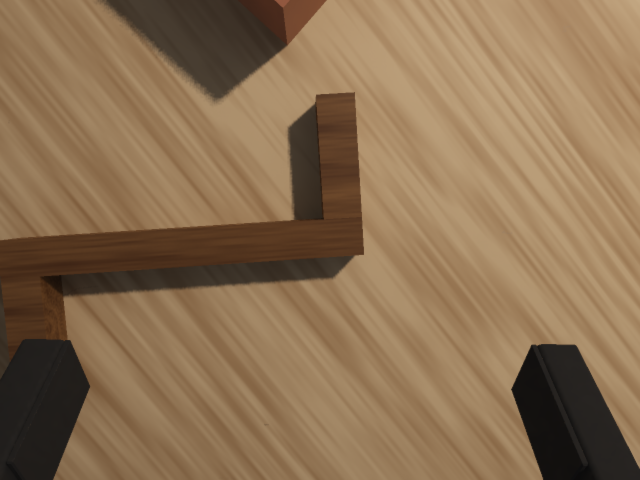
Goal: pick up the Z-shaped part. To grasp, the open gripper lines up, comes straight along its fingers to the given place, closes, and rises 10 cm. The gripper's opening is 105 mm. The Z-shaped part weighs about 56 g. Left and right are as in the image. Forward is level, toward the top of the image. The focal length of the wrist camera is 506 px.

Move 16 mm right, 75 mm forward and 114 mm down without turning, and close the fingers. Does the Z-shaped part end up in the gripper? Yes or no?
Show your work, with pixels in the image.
Open fingertips: (224, 121) and (454, 126)
Their height above the table: 16 mm
Way in: clear.
The fingers overlap it by 10 mm from their tips.
Width at the pads: 18 mm
Once gripped, the pads press on it head-on.
Weight: about 56 g
Center of mass: (187, 246)
The pads can hold that.
Answer: Yes

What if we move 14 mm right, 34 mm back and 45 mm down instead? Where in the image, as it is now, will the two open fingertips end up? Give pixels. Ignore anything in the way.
(189, 422) and (502, 423)

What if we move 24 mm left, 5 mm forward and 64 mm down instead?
(91, 294) and (381, 297)

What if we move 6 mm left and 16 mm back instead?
(59, 428) and (496, 430)

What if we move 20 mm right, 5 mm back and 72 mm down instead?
(219, 317) and (492, 320)

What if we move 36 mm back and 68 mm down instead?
(165, 400) and (442, 402)

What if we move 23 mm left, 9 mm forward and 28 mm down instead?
(42, 303) and (404, 307)

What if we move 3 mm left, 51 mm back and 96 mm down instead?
(177, 409) and (419, 410)

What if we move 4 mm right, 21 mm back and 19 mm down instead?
(128, 417) and (504, 419)
